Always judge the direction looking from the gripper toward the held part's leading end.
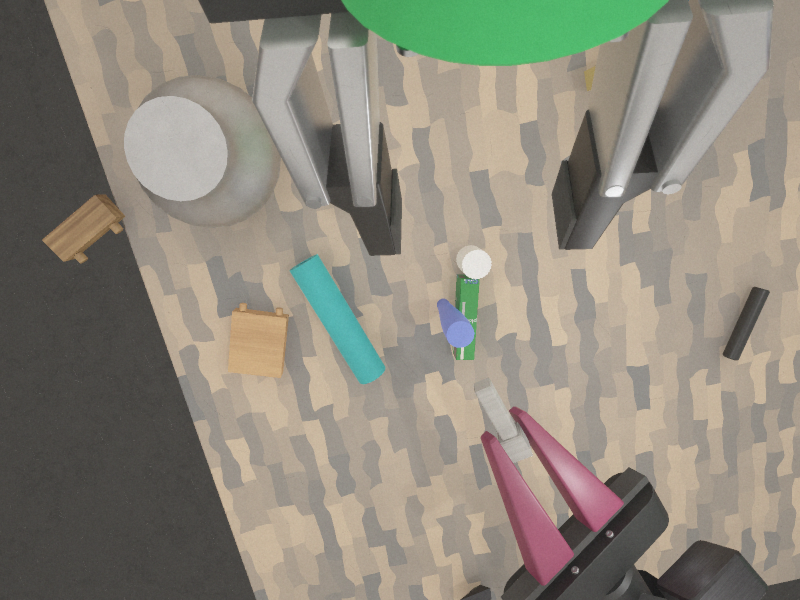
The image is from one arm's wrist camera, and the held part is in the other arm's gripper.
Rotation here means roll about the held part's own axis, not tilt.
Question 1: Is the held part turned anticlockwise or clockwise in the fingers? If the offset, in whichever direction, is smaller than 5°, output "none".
anticlockwise

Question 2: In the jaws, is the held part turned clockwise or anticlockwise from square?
anticlockwise
